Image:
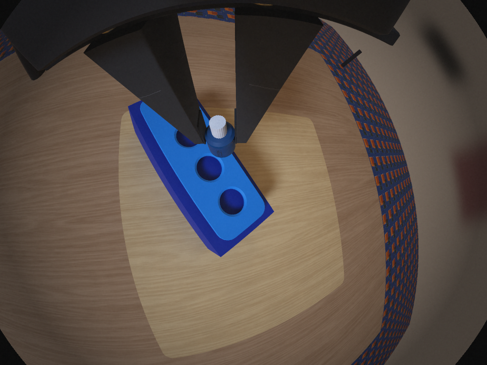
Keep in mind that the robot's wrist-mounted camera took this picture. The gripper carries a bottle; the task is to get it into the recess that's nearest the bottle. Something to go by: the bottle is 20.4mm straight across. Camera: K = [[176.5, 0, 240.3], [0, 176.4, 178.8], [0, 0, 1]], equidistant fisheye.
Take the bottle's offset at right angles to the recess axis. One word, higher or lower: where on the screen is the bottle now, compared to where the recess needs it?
higher

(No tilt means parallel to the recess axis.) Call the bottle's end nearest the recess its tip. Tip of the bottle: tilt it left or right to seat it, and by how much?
Left by 22°

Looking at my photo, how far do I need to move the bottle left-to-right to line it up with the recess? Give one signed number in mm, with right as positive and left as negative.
-2.2 mm
